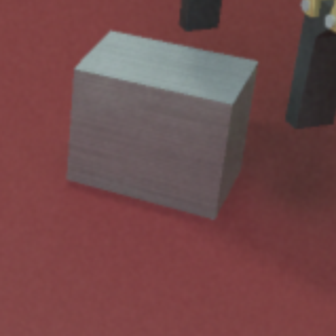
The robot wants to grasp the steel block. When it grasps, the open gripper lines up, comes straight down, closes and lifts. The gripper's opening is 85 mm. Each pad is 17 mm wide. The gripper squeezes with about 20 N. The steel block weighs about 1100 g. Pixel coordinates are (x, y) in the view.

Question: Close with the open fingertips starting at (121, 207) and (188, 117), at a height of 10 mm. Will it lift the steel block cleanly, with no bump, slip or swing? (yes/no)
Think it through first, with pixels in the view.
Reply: Way in: clear.
The fingers overlap it by 43 mm from their tips.
Width at the pads: 42 mm
Once gripped, the pads press on it head-on.
Weight: about 1100 g
Center of mass: (160, 121), 2 mm horizontally from the middle of where it's gripped
The pads can hold that.
Answer: yes
